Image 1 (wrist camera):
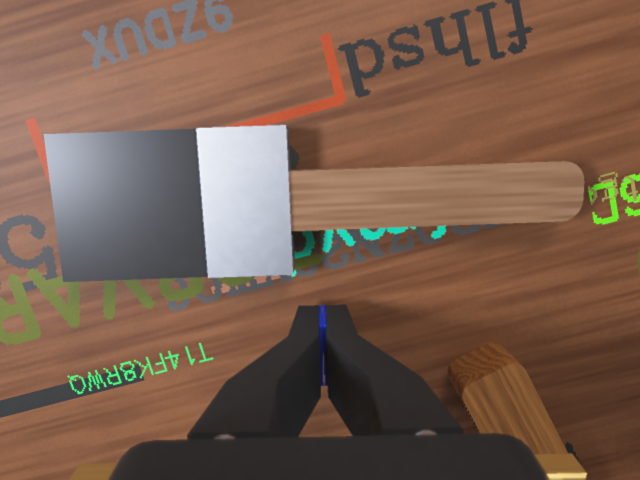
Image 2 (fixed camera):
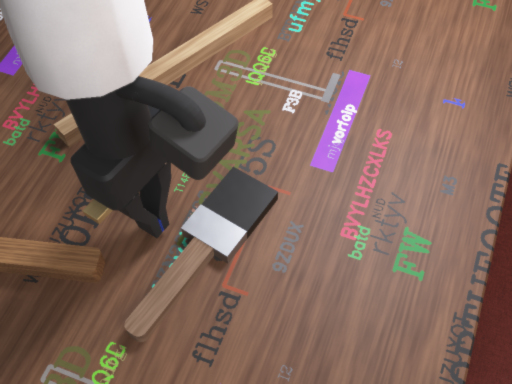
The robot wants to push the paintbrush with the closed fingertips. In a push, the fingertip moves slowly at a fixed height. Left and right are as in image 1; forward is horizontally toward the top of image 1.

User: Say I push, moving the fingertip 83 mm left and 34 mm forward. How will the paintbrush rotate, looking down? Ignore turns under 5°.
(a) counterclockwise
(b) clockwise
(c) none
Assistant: b

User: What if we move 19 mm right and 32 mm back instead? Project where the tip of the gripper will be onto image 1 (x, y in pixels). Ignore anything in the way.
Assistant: (378, 423)

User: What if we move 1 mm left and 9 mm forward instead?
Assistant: (321, 305)
